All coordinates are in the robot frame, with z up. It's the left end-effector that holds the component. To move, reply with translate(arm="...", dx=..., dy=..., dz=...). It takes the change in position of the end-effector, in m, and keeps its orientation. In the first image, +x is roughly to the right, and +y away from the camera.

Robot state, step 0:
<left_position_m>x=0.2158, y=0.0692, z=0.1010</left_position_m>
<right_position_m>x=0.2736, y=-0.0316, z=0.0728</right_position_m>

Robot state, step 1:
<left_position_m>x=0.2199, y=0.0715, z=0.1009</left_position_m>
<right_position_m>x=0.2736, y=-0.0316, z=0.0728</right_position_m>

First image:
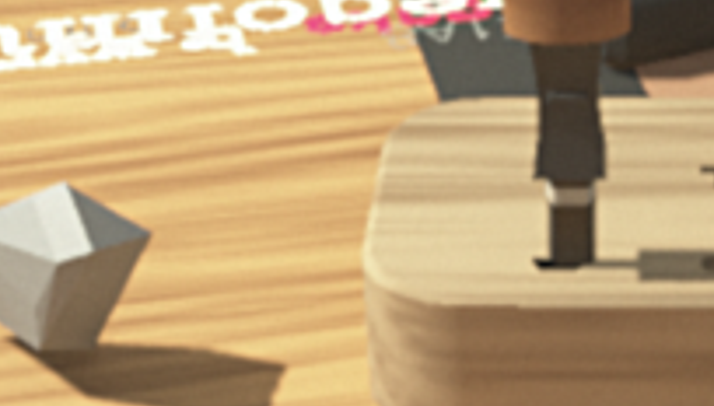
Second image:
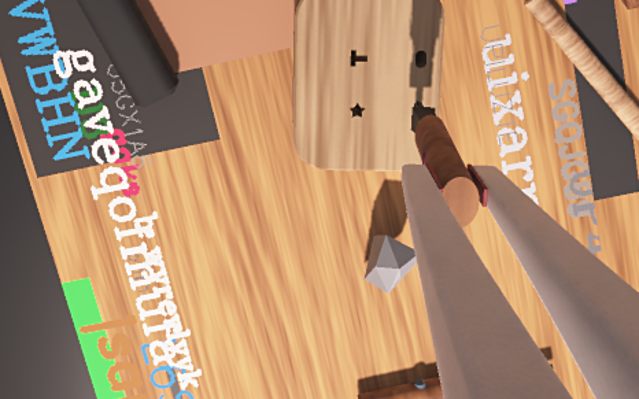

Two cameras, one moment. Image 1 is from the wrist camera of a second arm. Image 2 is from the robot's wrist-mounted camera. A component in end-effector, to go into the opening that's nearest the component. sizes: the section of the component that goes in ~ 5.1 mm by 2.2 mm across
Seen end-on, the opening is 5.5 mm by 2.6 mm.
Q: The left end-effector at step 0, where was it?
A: x=0.2158, y=0.0692, z=0.1010
